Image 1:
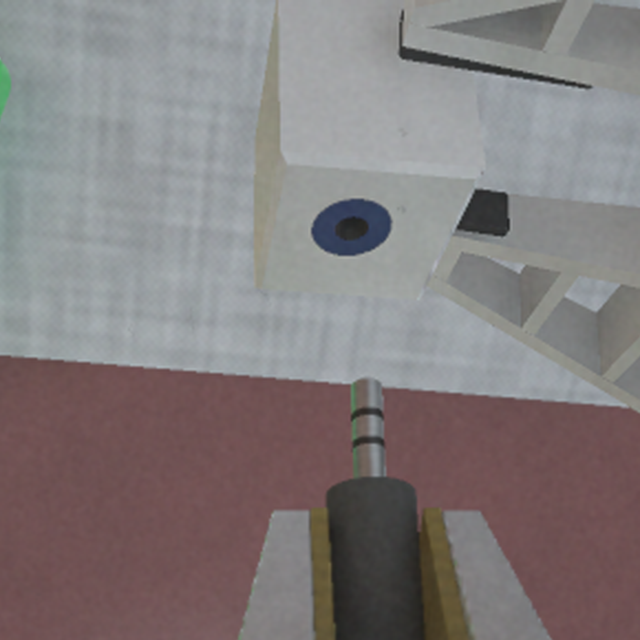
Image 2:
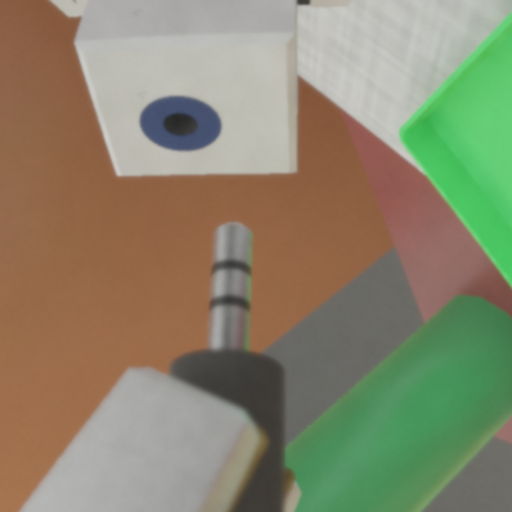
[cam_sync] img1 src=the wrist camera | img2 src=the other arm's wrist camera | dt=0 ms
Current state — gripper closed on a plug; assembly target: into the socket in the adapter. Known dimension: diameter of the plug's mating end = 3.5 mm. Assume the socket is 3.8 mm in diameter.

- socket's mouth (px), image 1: (351,228)
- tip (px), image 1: (365,382)
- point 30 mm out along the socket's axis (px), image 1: (364,468)
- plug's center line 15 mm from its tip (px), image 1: (370,503)
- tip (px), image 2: (233,229)
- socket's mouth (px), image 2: (180,124)
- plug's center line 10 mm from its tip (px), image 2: (228,328)
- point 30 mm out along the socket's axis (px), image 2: (150,385)
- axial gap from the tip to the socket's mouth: 15.7 mm
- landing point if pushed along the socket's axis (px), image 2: (241,106)
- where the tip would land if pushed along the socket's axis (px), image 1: (359,270)

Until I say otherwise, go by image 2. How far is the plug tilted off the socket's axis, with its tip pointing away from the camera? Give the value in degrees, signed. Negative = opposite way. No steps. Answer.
-1

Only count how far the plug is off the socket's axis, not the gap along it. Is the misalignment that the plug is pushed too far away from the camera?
No

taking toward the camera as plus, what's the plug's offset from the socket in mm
+3.8 mm

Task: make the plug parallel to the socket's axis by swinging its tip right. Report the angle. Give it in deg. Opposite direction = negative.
1
